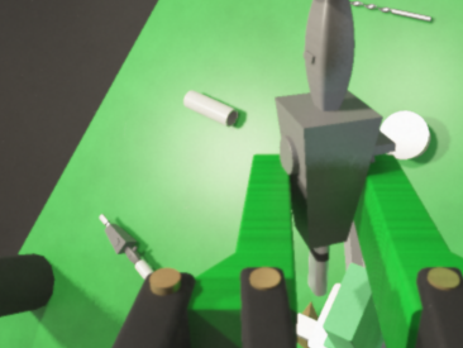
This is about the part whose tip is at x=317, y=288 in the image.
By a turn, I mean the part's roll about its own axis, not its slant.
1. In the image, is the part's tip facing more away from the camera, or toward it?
away

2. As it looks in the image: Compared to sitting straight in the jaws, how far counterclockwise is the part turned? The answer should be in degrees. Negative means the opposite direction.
18.2

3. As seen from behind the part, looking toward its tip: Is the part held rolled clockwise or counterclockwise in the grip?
counterclockwise

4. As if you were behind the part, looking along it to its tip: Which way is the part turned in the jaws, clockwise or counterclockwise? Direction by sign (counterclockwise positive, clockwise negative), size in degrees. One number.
18.2

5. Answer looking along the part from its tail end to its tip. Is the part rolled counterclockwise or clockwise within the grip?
counterclockwise
